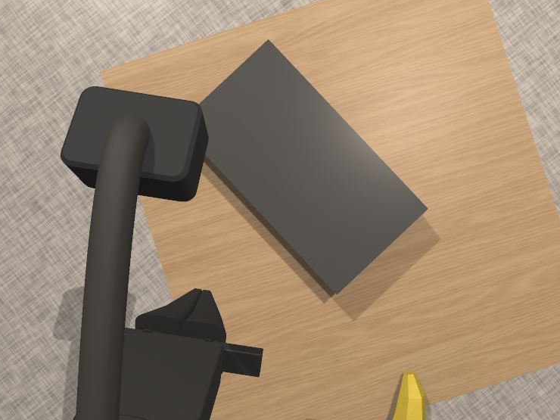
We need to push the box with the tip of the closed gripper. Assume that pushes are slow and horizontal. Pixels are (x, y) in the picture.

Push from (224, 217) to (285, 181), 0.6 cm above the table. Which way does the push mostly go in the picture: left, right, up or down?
right

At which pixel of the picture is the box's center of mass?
(302, 168)

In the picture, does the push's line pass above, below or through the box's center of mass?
Through it

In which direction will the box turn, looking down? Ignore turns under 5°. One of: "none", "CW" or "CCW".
none
